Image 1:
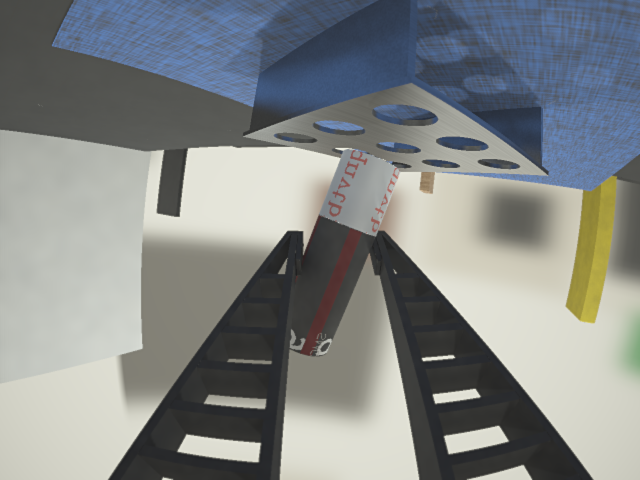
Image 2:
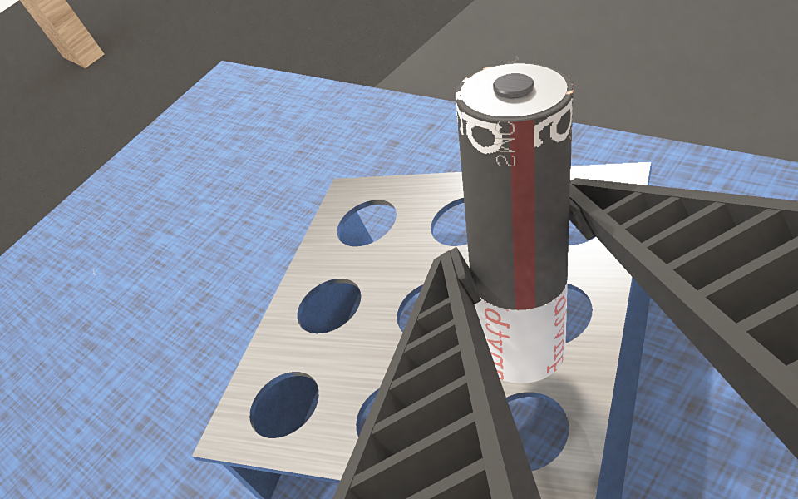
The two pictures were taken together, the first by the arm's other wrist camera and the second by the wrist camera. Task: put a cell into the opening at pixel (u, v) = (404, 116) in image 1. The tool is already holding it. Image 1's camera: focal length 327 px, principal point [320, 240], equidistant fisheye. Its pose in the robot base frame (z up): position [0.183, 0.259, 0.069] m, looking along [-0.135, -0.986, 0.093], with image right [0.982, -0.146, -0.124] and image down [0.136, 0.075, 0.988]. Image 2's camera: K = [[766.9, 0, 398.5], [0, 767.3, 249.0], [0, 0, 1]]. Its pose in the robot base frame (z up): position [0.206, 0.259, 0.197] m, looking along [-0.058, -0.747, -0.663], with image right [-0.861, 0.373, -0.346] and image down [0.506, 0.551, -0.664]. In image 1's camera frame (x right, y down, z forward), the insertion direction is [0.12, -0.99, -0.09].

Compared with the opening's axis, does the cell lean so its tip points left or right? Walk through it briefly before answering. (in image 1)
Tip at [372, 160]
50 mm back along its center line: [320, 293]
If it were straight, that would be at [353, 302]
The difference has a component of 33.7 px left
At about 2.81 px/mm, that's 33.7 / 2.81 = 12.0 mm
Its tail end leans asin(12.0 / 50) = 14° that way, so its tip points right
=> Right

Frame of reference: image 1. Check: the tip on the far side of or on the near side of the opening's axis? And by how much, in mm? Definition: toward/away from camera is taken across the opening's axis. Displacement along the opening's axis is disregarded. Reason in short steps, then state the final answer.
Image 1: tip at [372, 160], opening at [404, 116]
Image 2: tip at [520, 349], opening at [523, 430]
Let g be the gap along the axis, d the offset away from image 1's camera, and s the offset to the right in image 1
s ≈ -9.3 mm
In image 1 it looks 16.6 mm out along the axis: 0.95 g + 0.31 d + 0.01 s = 16.6
In image 2 it looks 17.3 mm out along the axis: 0.54 g + 0.83 d - 0.15 s = 17.3
Solving: g = 14.4 mm, d = 9.8 mm
=> Far side, 9.8 mm
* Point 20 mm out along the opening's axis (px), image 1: [398, 176]
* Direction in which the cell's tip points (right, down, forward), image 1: [0.36, -0.93, -0.10]
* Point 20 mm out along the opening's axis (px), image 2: [502, 385]
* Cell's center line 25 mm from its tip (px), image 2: [518, 272]
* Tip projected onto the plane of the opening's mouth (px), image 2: [534, 382]
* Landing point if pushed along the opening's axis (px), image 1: [376, 121]
